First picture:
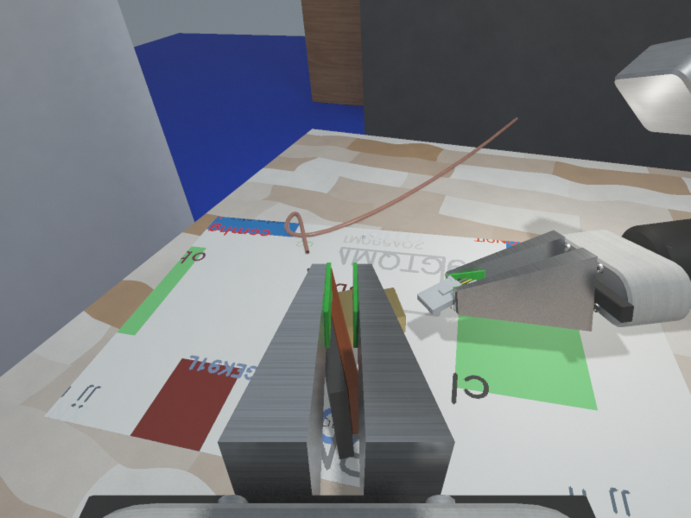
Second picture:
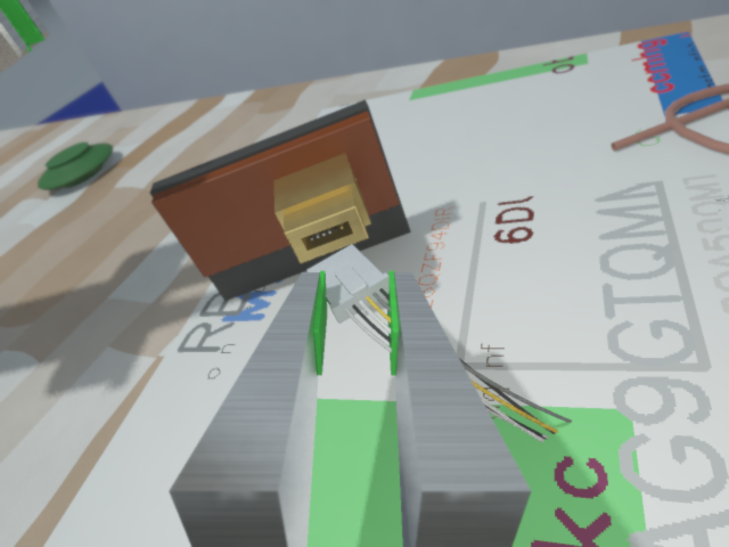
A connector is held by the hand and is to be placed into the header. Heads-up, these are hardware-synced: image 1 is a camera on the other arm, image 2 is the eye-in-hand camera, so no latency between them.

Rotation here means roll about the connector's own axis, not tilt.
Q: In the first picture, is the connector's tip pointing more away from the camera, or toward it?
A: Toward
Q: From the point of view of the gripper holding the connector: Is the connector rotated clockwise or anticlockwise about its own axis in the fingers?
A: Anticlockwise
